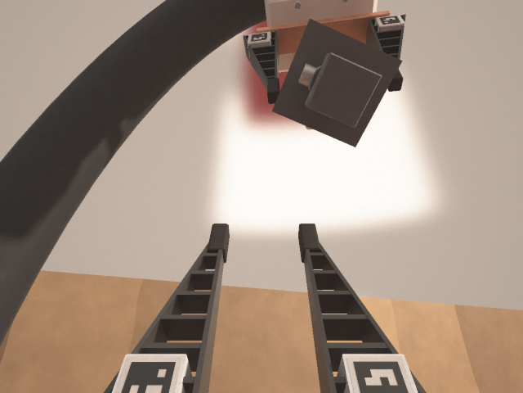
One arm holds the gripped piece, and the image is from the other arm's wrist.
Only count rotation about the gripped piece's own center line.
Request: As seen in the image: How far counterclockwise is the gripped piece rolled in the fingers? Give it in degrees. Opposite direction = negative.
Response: -28
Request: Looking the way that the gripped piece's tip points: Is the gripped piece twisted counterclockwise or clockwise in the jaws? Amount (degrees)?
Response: counterclockwise, 28°
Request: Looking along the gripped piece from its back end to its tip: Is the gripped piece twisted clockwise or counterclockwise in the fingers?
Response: counterclockwise
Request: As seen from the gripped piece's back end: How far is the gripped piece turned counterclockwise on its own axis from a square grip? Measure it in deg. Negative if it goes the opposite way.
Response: +28
